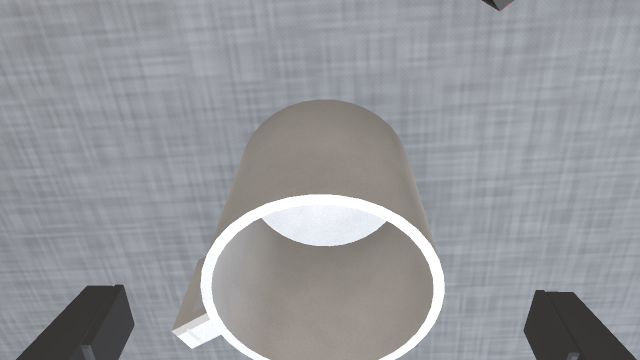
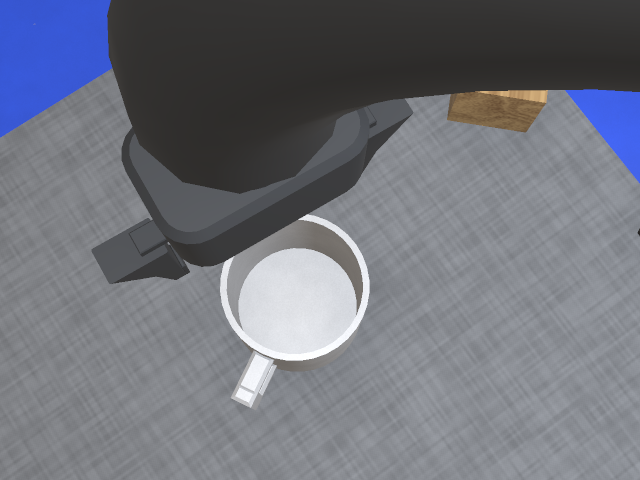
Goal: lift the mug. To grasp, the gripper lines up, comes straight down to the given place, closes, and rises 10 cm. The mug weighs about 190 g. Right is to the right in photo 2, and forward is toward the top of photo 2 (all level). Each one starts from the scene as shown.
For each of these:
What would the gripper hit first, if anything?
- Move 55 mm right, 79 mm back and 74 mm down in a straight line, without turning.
The mug
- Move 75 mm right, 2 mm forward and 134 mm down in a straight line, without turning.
The mug
